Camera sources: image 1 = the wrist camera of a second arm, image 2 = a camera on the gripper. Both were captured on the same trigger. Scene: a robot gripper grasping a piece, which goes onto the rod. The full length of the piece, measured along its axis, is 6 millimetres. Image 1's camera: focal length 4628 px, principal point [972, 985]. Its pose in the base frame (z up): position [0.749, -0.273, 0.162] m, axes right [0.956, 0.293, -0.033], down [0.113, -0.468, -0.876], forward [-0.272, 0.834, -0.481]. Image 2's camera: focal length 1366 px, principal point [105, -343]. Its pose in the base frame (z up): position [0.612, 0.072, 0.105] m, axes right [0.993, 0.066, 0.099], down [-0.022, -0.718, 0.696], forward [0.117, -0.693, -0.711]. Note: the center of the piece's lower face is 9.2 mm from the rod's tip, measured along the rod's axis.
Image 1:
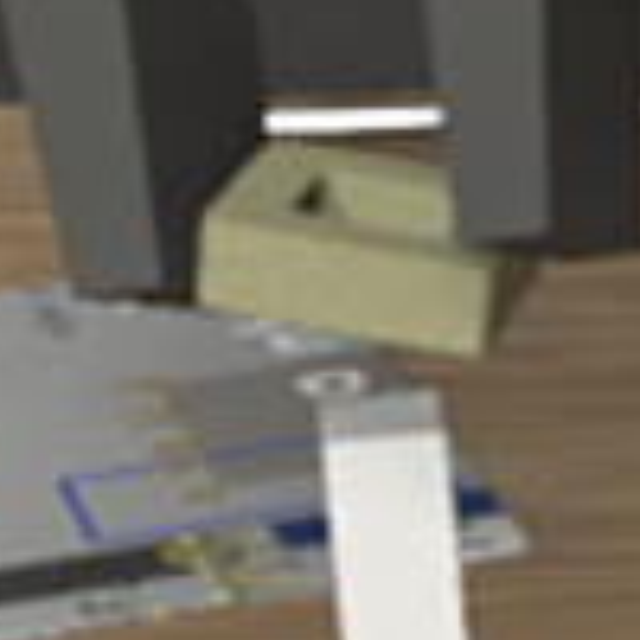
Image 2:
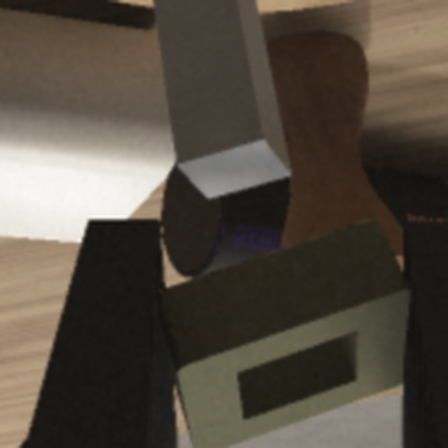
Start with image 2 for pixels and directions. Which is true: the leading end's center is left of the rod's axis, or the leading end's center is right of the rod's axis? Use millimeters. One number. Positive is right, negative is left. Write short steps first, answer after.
Leading end at [271, 302], rod at [235, 170]
Gap along the axis ≈ 9.2 mm
Pushed straight on, it lands at [250, 184]
Its miss has a component of 12.7 px right
Scale that way ≈ 12.55 px/mm
Offset = 12.7 / 12.55 = 1.0 mm
Final answer: 1.0
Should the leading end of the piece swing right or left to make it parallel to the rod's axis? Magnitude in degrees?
Right, 10 deg
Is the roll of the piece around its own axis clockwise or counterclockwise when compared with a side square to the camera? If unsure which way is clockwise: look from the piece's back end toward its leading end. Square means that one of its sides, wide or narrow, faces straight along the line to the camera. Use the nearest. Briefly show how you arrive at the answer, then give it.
Across its leading end, its midline runs from [163, 339] to [377, 266]
Square to the camera, that would run from [165, 344] to [377, 260]
So it's rolled about 6° clockwise
Final answer: Clockwise
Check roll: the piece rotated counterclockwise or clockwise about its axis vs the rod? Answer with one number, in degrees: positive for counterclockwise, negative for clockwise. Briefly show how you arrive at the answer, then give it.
Across its leading end, its midline runs from [163, 339] to [377, 266]
Matched to the rod, that would run from [171, 351] to [373, 253]
So it's rolled about 17° clockwise
Final answer: -17
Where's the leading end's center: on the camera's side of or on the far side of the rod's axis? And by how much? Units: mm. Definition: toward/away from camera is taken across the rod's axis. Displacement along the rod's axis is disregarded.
Far side, 3.1 mm
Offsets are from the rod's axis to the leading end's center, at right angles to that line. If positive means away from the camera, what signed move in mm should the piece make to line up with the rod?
-3.1 mm
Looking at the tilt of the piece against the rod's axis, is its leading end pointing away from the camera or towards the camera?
Away
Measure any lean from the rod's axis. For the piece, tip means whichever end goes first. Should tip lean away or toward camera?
toward
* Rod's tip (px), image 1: [380, 417]
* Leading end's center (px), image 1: [372, 292]
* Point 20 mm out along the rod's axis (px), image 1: [348, 100]
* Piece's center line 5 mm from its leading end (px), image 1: [380, 211]
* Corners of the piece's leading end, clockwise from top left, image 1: [268, 225], [542, 276], [482, 363], [193, 309]
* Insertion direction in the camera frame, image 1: [0.03, 0.88, 0.48]
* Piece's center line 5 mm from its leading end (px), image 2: [296, 368]
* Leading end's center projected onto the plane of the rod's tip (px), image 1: [386, 436]
